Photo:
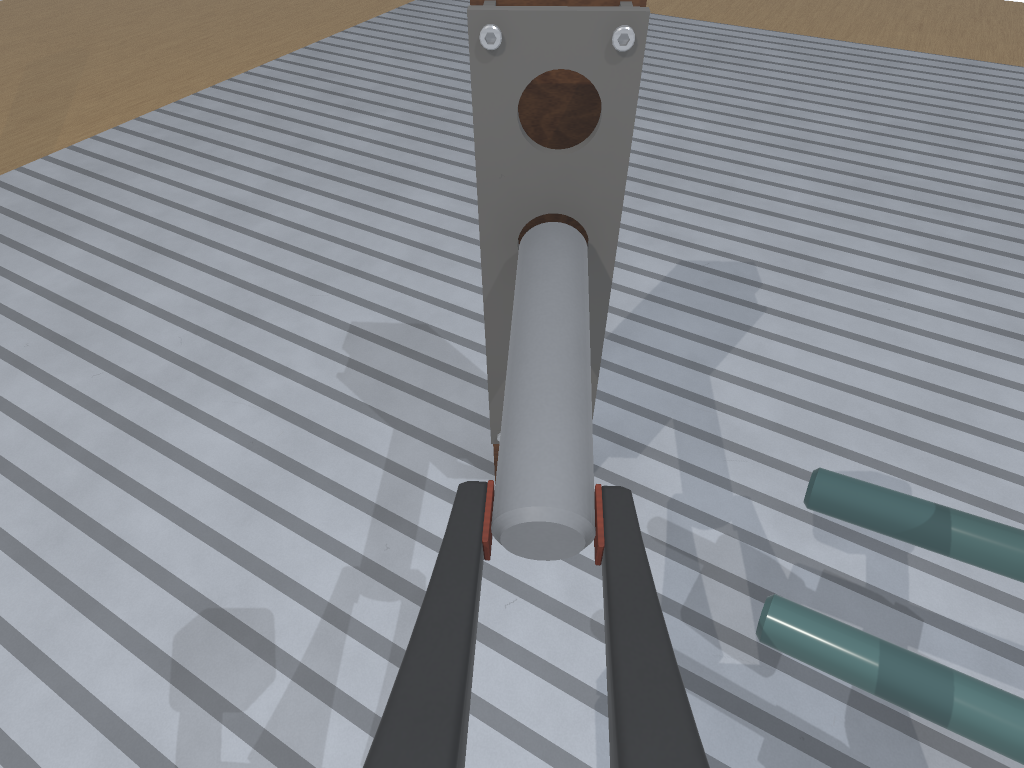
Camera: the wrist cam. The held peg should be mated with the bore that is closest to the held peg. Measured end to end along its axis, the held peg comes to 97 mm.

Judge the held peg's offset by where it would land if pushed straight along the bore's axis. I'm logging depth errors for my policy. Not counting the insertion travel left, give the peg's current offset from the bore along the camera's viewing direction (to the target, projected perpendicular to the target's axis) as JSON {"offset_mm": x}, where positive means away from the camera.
{"offset_mm": -2}
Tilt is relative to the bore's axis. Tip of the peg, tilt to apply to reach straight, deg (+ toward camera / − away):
-2°
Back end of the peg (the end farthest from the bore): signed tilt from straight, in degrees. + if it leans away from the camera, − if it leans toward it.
2°
